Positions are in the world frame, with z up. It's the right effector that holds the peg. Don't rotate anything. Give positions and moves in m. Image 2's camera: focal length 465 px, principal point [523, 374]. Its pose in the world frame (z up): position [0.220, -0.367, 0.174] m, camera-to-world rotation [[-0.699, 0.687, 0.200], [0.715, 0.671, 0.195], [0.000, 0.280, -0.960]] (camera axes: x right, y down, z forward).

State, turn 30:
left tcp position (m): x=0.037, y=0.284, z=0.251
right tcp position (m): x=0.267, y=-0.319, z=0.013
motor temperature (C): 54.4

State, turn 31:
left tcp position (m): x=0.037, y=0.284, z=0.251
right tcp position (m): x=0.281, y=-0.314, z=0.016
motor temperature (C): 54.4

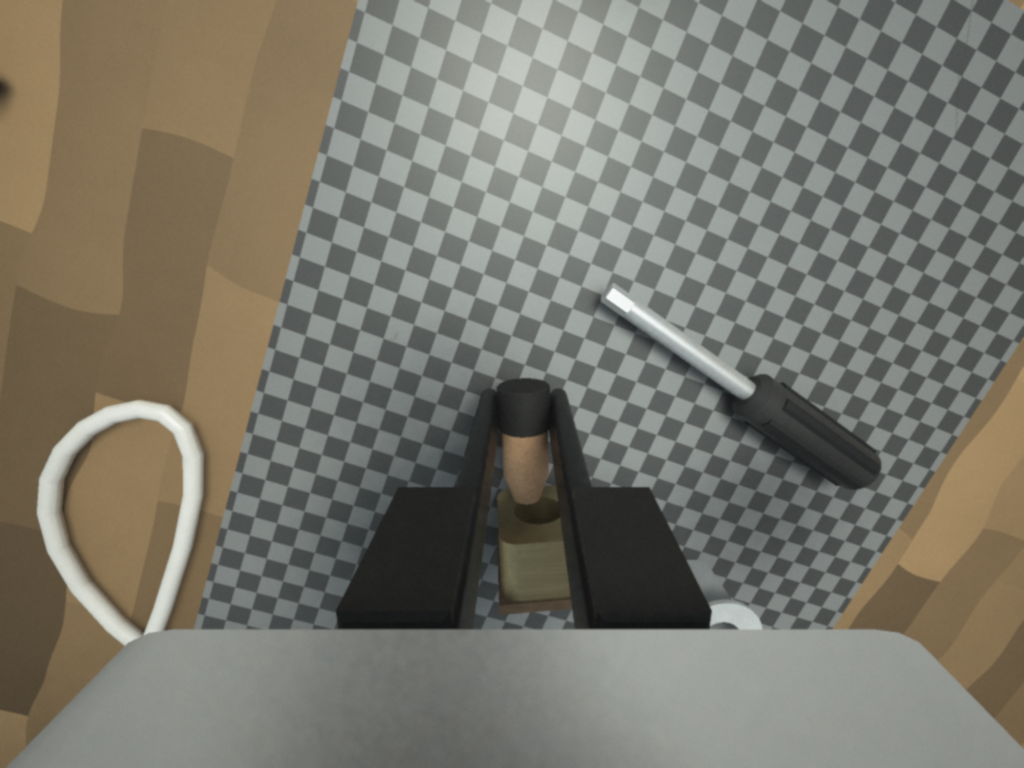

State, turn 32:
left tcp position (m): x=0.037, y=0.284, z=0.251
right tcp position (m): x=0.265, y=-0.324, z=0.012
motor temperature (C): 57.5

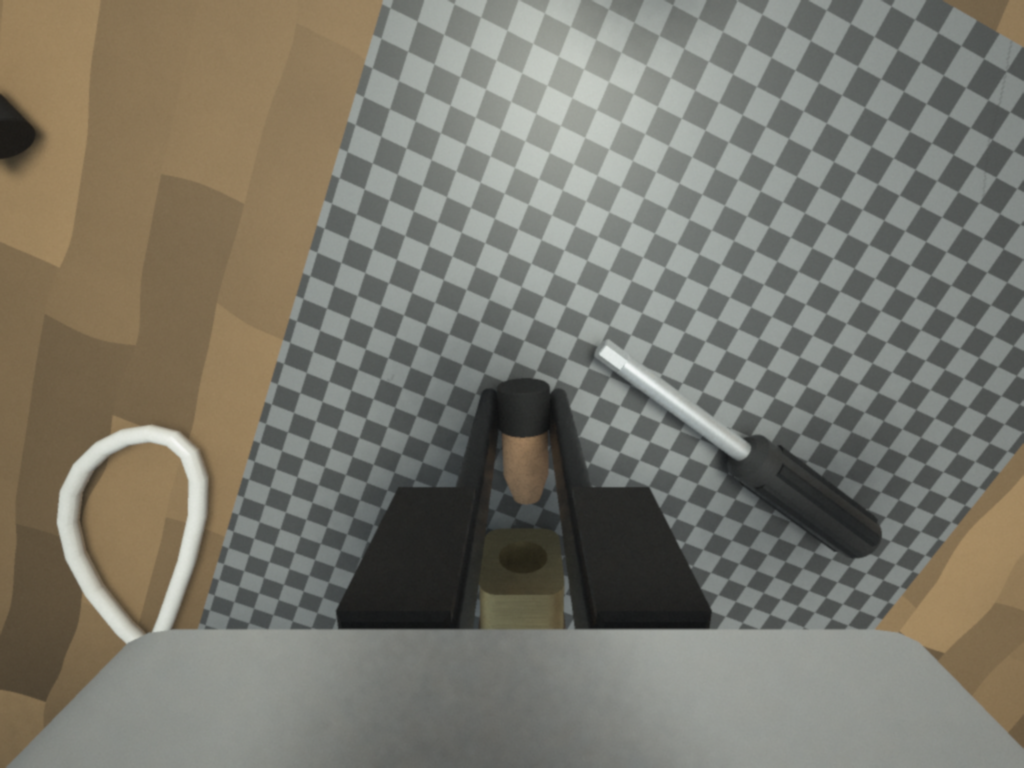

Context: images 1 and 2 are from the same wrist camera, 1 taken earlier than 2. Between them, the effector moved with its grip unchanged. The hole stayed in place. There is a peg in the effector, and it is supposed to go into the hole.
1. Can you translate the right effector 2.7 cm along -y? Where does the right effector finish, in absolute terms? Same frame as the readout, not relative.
x=0.265, y=-0.351, z=0.012
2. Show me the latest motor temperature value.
57.5 C
